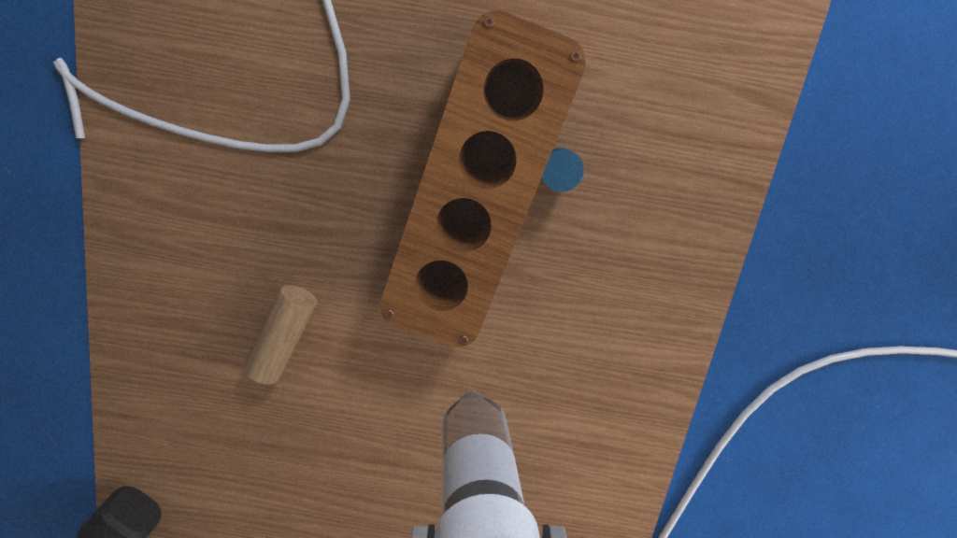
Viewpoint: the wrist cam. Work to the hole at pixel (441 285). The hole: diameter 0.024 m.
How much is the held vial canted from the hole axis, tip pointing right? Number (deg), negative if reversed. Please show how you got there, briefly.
Tip at (471,396)
50 mm back along its center line: (481,487)
If it were straight, that would be at (463,492)
The difference has a component of 16.3 px right
At about 3.66 px/mm, that's 16.3 / 3.66 = 4.5 mm
Its rear end leans asin(4.5 / 50) = 5° that way, so its tip points left
Final answer: -5
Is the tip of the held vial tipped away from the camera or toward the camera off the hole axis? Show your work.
If it were straight, the held vial would be seen about 31° from end-on
It's seen about 29° from end-on
Its rear end leans 31 - 29 = 2° toward the camera, so its tip points away from the camera
Final answer: away
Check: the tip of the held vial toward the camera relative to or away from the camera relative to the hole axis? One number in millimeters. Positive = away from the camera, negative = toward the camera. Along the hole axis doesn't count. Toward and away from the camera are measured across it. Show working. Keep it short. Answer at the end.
Tip at (471,396), hole at (441,285)
Gap along the axis ≈ 58.8 mm
Pushed straight in, it lands at (477,330)
Its miss has a component of 37.3 px away from the camera
Scale that way ≈ 2.05 px/mm
Offset = 37.3 / 2.05 = 18.2 mm
Final answer: +18.2
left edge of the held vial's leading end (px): (464,395)
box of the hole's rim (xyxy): [414, 260, 467, 310]
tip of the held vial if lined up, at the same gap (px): (425,342)
